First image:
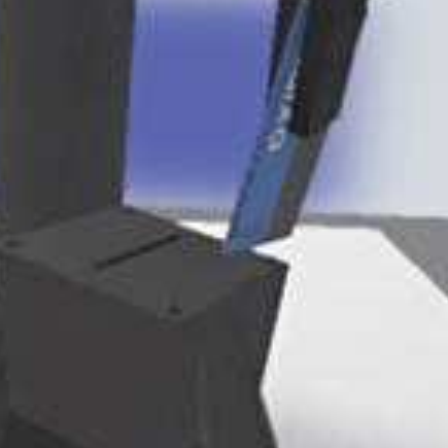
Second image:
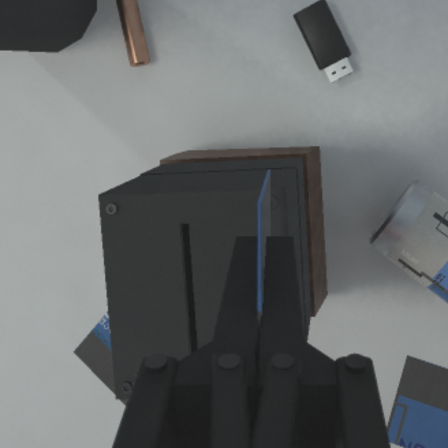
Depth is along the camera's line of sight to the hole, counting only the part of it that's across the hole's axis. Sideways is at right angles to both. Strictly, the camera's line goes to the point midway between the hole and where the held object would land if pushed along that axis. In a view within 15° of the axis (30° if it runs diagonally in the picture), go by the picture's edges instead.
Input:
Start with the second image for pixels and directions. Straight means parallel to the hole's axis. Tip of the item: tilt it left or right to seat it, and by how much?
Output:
Right by 3°
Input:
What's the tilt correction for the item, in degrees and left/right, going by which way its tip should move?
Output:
3° right
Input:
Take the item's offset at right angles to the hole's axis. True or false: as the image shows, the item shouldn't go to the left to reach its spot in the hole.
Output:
False
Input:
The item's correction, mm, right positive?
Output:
-15.0 mm
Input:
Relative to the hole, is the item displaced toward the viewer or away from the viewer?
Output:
Toward the viewer
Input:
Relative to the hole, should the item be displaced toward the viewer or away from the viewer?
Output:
Away from the viewer
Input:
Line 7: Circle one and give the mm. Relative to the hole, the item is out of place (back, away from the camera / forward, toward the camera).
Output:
Forward, toward the camera, 36.3 mm
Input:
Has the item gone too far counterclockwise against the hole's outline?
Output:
No
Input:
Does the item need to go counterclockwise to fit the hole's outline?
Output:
Yes
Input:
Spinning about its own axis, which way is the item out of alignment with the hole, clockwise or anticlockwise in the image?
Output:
It's out clockwise.
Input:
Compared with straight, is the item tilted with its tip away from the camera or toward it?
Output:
It's tilted with its tip away from the camera.
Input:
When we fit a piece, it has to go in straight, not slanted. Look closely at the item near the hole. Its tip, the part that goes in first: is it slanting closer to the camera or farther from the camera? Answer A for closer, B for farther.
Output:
B
